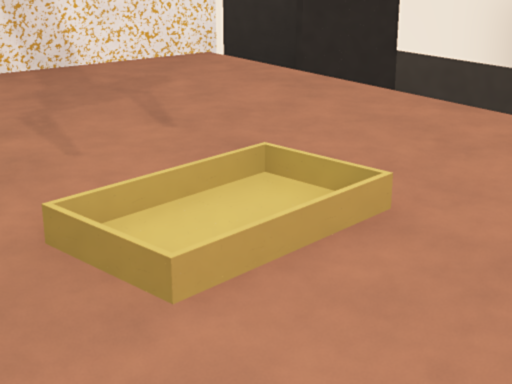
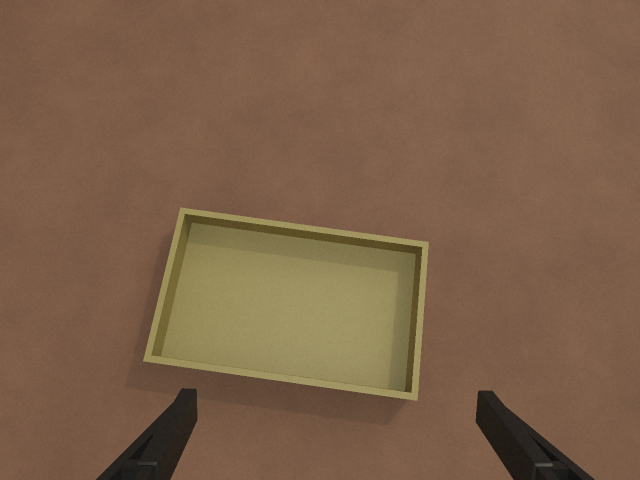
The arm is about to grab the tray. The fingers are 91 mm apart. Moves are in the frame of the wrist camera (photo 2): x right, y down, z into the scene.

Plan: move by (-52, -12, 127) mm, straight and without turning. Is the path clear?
Yes

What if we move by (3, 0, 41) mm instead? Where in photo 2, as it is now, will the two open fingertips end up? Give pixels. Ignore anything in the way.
(231, 367) and (447, 369)

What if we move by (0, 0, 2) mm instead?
(199, 402) and (474, 404)

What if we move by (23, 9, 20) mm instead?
(274, 407) and (517, 408)

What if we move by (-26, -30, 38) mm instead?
(160, 295) and (381, 298)
